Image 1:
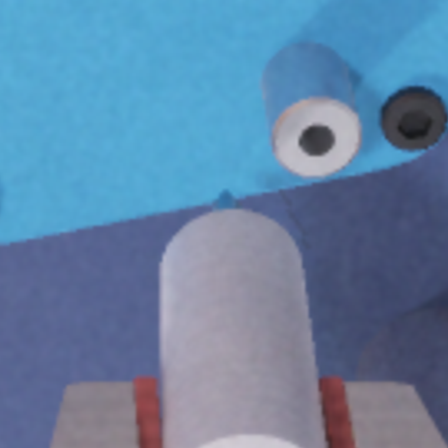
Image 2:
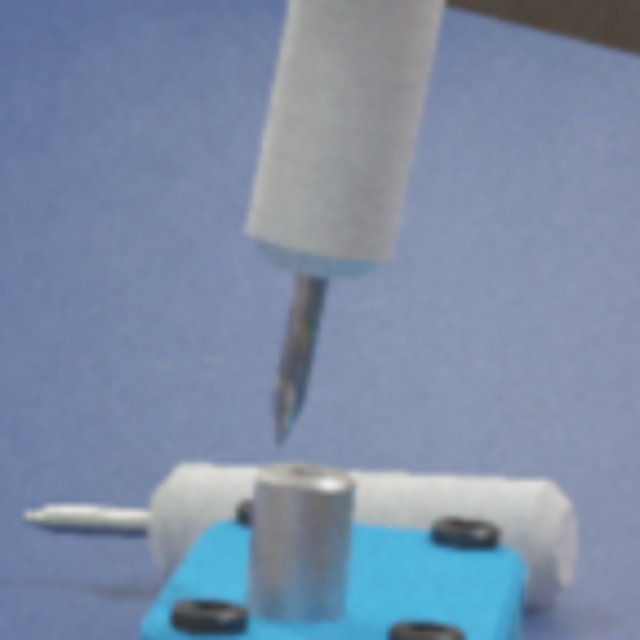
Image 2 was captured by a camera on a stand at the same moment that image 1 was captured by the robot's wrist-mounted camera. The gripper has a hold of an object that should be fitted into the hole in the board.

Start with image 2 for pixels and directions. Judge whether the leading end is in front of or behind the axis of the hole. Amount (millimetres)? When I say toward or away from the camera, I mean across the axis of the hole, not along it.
behind, 9 mm

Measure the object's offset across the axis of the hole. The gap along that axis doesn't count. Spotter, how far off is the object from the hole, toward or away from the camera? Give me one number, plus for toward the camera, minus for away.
-9 mm

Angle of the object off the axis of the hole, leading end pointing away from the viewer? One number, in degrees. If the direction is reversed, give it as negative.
-0.7

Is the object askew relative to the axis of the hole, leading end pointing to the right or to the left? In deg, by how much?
left, 6.2°

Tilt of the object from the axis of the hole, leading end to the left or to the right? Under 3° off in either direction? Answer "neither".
left
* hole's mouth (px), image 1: (316, 140)
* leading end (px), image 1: (225, 190)
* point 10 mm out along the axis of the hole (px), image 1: (329, 199)
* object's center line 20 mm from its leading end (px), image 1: (232, 294)
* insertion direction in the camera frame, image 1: [0.00, -0.59, 0.80]
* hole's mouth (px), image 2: (306, 472)
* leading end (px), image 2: (279, 447)
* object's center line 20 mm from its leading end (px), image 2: (328, 197)
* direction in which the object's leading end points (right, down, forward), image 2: [-0.18, 0.95, 0.26]
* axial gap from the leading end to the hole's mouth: 0 mm
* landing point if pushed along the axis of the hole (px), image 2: (279, 450)
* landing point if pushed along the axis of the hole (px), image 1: (225, 189)
